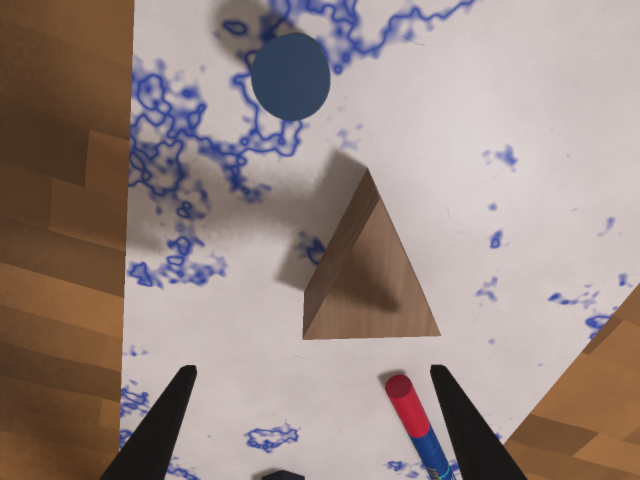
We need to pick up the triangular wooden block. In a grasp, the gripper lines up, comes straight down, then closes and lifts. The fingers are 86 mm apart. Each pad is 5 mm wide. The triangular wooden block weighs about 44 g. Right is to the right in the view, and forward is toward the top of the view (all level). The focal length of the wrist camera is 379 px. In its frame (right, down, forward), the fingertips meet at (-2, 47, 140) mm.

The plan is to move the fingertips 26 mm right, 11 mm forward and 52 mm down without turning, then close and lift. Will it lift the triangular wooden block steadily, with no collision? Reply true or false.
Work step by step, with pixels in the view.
Open fingertips: (278, 266) and (458, 266)
Their height above the table: 9 mm
Way in: clear.
The fingers overlap it by 26 mm from their tips.
Width at the pads: 44 mm
Once gripped, the pads press on it about 25° from head-on.
Weight: about 44 g
Center of mass: (368, 274), 1 mm horizontally from the middle of where it's gripped
The pads can hold that.
Answer: true
